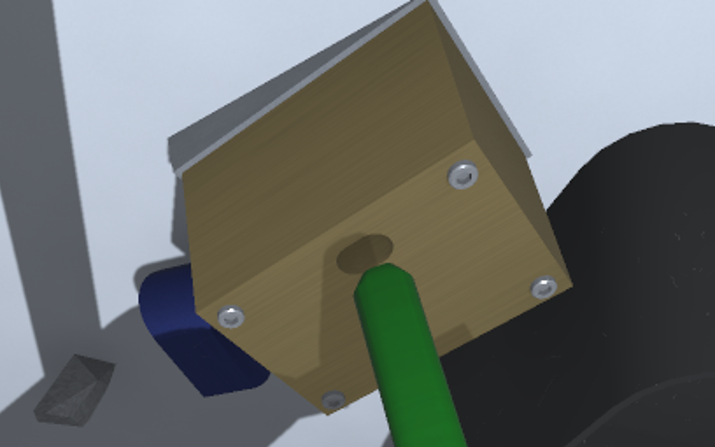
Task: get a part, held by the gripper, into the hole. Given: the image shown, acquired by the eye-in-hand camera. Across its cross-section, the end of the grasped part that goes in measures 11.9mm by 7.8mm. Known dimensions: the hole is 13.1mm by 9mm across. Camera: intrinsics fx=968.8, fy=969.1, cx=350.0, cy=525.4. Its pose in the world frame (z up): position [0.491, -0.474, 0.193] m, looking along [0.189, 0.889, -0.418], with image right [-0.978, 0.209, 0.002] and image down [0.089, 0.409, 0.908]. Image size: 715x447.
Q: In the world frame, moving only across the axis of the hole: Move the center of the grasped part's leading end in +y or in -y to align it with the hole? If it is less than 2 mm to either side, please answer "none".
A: +y
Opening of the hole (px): [364, 254]
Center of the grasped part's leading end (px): [379, 274]
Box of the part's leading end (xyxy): [361, 262, 397, 285]
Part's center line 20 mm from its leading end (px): [403, 355]
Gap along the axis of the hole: 2.23 cm

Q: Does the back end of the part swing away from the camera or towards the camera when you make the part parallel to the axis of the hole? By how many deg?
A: 1.4° towards

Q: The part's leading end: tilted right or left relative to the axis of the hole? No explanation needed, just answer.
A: Left

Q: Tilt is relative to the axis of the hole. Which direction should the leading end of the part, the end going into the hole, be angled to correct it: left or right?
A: right

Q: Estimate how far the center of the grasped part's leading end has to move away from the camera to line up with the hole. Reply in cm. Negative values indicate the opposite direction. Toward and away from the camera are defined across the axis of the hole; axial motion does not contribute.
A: 1.64

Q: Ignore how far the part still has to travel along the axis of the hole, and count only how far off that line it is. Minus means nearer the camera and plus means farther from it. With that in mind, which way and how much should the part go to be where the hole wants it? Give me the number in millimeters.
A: +16.4 mm

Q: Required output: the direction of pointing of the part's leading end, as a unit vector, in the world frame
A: [0.21, 0.04, -0.98]
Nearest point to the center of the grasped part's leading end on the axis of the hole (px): [382, 332]
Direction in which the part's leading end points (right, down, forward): [-0.20, -0.85, 0.48]

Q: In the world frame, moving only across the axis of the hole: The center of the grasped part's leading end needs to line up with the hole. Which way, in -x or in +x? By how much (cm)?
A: 0.24 cm +x
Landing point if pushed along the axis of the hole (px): [360, 194]

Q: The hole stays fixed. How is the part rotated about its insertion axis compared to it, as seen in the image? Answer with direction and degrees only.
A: clockwise 17.3 degrees

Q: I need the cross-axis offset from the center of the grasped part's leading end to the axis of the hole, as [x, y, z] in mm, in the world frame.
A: [2.4, 16.3, 1.5]

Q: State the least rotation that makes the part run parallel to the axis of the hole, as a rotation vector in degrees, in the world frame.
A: [1, 3, 0]
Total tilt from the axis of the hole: 3.0°
